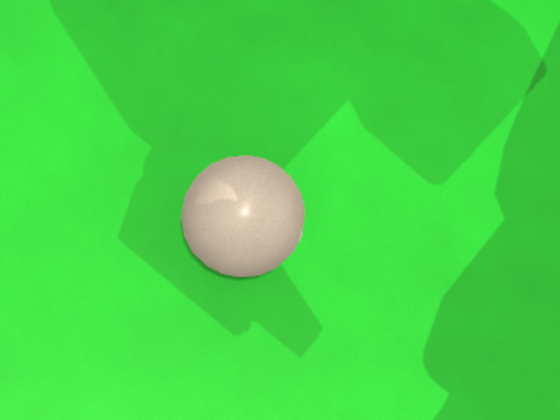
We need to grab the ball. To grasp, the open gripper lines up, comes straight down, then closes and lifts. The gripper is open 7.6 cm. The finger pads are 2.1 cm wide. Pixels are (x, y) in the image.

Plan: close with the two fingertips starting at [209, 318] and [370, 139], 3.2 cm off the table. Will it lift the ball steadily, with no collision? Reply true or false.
false
